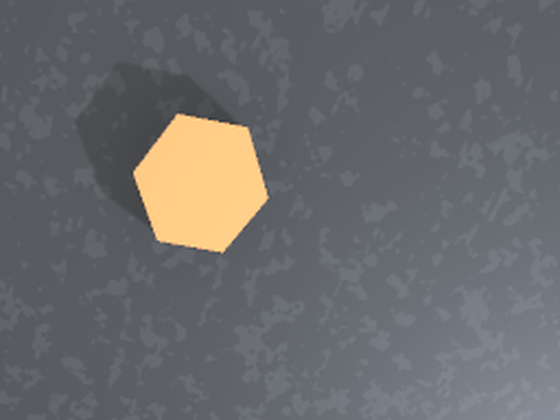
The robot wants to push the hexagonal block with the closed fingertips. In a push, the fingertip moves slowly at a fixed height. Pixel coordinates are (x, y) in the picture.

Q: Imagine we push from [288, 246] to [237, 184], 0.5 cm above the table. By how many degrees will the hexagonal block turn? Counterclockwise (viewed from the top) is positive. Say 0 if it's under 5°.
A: 14
